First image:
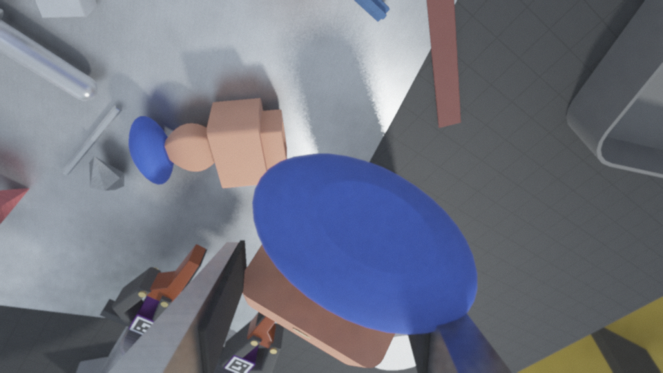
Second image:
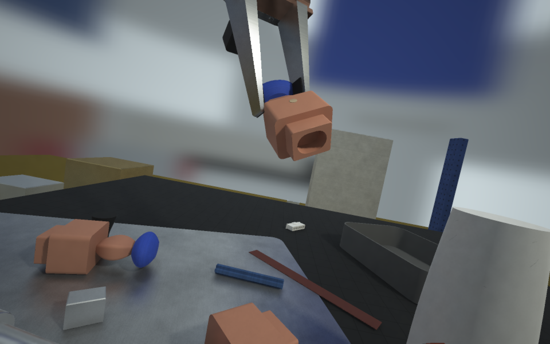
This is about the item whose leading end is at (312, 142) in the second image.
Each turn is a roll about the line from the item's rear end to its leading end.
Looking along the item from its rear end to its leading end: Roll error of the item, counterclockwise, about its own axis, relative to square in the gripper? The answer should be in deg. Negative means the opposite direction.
-29.0
